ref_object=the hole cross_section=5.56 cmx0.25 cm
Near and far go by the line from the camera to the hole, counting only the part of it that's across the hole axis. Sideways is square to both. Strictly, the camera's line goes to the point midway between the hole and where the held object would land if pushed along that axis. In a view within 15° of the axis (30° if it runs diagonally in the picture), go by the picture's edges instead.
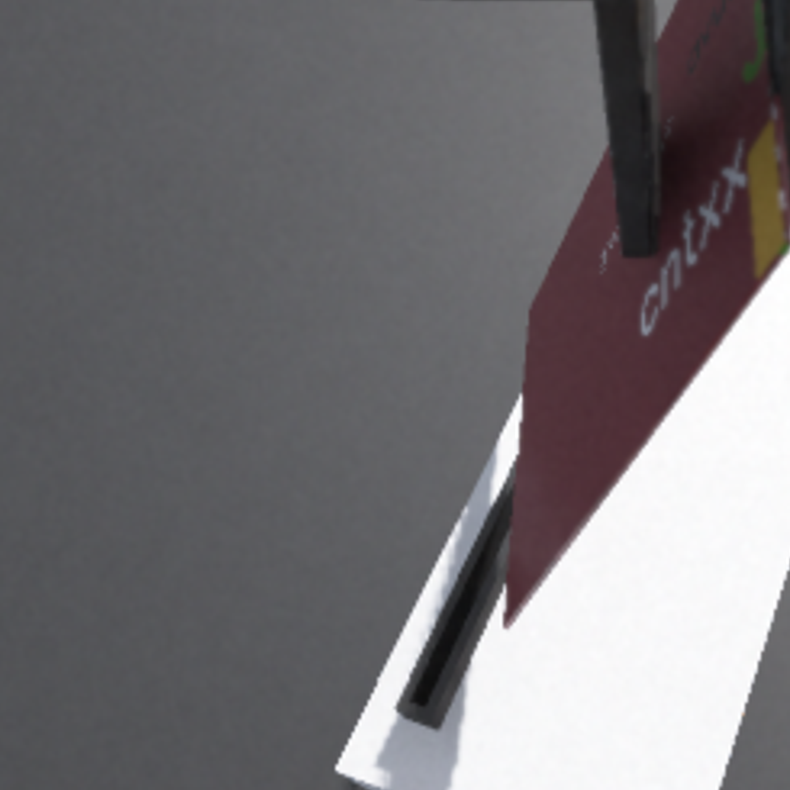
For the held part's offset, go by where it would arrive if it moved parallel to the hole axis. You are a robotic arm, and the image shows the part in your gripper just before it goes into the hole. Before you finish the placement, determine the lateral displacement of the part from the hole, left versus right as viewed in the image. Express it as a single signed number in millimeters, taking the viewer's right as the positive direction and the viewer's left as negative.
+5.3 mm
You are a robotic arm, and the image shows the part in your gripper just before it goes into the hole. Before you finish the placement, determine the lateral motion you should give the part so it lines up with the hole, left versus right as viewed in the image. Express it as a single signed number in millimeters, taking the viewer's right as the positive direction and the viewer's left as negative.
-5.3 mm
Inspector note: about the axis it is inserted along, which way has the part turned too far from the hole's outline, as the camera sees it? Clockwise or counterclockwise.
counterclockwise
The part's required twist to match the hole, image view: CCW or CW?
CW
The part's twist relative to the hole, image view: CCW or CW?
CCW
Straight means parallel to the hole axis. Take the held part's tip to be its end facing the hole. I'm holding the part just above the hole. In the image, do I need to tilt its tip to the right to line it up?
Yes
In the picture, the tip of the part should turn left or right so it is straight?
right
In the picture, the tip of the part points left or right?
left
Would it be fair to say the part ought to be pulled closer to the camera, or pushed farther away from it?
pulled
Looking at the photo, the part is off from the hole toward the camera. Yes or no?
No
